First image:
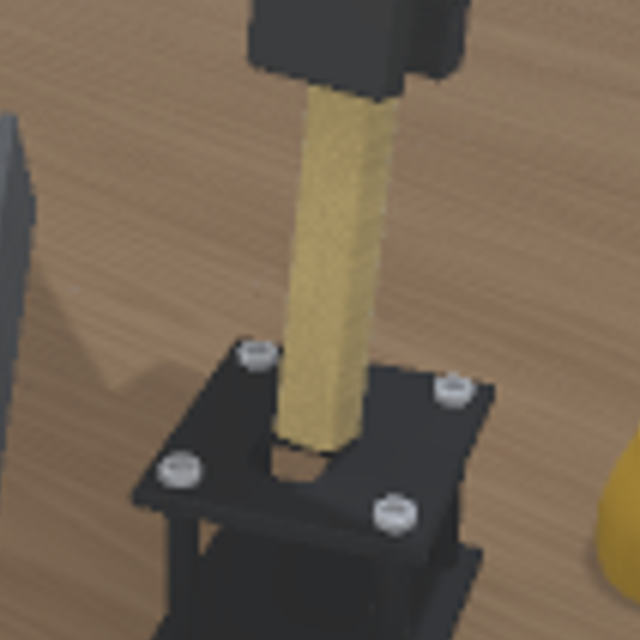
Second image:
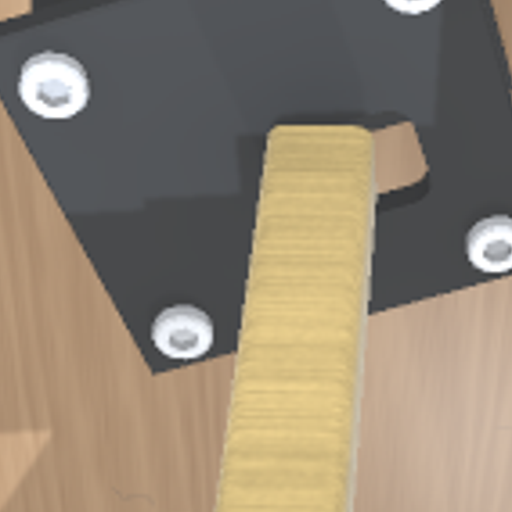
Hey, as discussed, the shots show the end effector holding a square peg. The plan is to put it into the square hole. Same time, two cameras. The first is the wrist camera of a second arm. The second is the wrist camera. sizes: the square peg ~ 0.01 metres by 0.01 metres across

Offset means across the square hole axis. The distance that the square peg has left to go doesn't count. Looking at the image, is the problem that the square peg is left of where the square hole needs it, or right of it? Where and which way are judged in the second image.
It's left of it.
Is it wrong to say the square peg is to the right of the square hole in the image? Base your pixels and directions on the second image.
Yes
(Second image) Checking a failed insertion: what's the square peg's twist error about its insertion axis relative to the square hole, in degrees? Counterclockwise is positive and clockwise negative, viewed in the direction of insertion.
-15°
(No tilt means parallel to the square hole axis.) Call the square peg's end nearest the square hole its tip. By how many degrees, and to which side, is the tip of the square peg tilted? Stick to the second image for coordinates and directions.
8° to the right
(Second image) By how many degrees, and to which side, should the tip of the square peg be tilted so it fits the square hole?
8° to the left
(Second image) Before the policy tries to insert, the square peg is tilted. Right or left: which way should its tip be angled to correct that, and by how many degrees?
Left, 8 degrees
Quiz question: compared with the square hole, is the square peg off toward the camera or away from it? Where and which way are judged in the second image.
Toward it
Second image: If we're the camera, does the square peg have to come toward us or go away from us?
away from us
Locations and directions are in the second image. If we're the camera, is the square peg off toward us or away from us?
toward us
